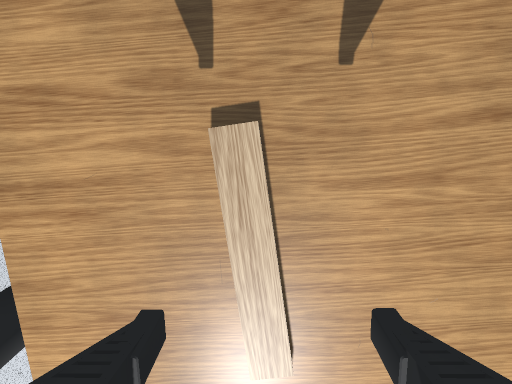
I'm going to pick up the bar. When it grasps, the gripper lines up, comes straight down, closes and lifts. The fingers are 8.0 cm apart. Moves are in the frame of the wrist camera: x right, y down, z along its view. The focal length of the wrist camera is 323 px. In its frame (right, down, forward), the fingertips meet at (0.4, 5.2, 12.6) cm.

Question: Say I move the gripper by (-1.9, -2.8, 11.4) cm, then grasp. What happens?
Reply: It's held firmly, and lifts cleanly.

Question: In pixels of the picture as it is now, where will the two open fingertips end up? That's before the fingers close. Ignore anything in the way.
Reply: (183, 224) and (290, 223)
